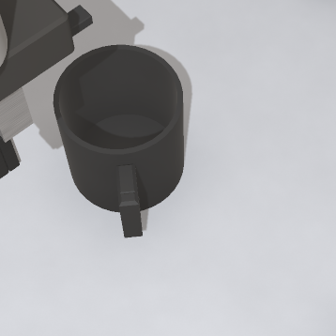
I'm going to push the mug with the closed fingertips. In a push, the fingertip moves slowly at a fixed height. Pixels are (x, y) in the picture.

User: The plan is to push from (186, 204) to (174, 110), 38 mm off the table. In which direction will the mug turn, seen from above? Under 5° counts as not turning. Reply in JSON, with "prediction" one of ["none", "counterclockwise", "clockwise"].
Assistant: {"prediction": "counterclockwise"}

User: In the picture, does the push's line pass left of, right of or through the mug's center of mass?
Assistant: Right of it

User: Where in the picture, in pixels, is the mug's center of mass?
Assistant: (124, 144)
